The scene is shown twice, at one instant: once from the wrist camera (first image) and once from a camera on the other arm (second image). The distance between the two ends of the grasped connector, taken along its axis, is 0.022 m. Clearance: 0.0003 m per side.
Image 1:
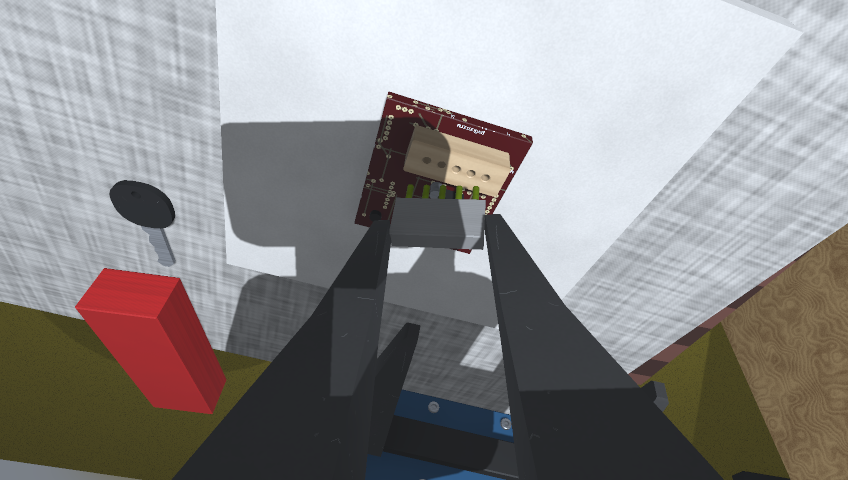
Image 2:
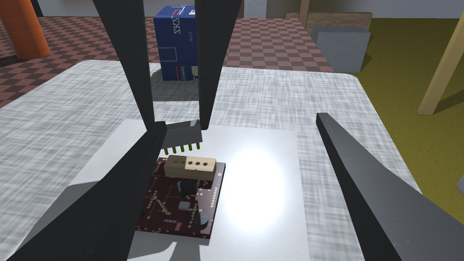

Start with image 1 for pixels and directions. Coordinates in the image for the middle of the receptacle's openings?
(456, 169)

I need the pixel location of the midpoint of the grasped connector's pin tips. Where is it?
(443, 187)

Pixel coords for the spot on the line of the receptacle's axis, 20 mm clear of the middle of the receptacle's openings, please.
(454, 211)

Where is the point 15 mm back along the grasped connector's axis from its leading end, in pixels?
(438, 224)

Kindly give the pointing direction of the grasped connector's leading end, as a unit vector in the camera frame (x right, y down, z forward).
[0.11, -0.78, 0.61]

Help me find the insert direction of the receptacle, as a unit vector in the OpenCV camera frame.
[0.08, -0.72, 0.69]

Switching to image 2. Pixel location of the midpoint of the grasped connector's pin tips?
(182, 151)

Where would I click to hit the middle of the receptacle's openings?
(190, 162)

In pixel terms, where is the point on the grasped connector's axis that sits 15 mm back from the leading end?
(179, 133)

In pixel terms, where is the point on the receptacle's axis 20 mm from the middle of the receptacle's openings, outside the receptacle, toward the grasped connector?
(187, 138)

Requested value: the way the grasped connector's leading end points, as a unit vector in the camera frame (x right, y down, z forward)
[0.02, 0.75, 0.66]

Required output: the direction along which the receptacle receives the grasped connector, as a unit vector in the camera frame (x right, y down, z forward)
[0.00, 0.82, 0.57]

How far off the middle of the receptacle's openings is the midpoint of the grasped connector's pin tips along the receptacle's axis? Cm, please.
1.01 cm

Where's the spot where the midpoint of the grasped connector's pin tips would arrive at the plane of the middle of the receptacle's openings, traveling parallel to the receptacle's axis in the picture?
(184, 162)

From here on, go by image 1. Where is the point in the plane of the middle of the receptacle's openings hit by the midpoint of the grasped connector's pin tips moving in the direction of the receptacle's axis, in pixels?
(444, 167)

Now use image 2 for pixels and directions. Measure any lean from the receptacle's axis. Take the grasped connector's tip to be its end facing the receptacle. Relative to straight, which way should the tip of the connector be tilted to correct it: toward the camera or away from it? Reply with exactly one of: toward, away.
toward

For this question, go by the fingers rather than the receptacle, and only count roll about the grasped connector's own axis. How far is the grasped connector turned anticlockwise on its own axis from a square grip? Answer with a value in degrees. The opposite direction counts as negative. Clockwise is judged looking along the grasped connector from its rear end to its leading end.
0

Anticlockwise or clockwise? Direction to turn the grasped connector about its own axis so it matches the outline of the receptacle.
clockwise

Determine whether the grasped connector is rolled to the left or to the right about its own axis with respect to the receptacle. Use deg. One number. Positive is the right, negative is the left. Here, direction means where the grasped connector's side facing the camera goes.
+21

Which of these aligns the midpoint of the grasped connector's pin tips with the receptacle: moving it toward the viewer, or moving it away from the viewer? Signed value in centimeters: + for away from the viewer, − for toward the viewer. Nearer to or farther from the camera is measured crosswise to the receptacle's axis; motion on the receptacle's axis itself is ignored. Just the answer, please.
-0.09

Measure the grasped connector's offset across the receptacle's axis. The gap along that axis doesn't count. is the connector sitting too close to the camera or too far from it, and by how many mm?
too far from the camera, 0.9 mm

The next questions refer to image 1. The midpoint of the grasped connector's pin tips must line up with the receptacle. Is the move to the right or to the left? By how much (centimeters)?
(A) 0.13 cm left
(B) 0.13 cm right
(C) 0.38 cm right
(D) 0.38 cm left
C

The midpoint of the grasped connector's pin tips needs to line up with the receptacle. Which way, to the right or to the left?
right

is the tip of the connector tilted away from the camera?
no
